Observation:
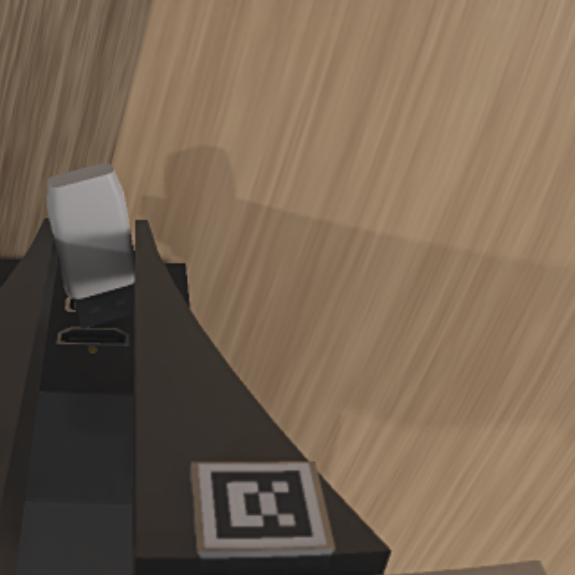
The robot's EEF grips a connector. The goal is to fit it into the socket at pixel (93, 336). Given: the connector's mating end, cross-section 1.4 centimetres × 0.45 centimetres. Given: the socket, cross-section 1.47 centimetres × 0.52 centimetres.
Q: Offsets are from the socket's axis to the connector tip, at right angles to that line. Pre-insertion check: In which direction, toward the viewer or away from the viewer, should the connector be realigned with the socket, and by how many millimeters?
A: Toward the viewer, 5 mm

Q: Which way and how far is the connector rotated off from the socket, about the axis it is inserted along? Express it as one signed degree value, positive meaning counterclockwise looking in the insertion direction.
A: +17°

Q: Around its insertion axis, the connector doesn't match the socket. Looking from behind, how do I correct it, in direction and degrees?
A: Clockwise by 17°

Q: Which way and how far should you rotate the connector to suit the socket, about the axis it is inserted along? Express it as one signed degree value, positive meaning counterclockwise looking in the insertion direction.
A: -17°

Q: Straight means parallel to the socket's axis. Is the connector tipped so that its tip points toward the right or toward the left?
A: Its tip points toward the right.

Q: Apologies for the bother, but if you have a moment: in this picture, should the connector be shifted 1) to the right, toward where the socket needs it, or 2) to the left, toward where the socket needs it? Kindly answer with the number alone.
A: 2

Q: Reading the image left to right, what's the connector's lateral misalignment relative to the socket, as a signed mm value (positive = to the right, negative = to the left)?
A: +3 mm

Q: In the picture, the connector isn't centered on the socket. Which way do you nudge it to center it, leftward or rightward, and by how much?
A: Leftward, 3 mm
